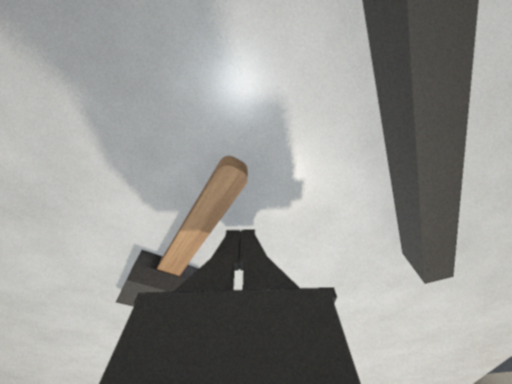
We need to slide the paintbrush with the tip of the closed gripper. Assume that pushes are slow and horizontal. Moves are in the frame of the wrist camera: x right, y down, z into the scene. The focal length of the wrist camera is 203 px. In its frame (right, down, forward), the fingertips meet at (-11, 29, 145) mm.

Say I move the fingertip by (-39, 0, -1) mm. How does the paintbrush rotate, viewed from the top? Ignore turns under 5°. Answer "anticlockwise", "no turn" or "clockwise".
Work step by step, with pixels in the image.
The push goes from (240, 232) to (185, 233).
In the image, it goes mostly left.
The center of mass is at (170, 266).
The push's line passes above the center of mass.
Pushing left, above the center of mass, turns it counterclockwise.
Answer: anticlockwise
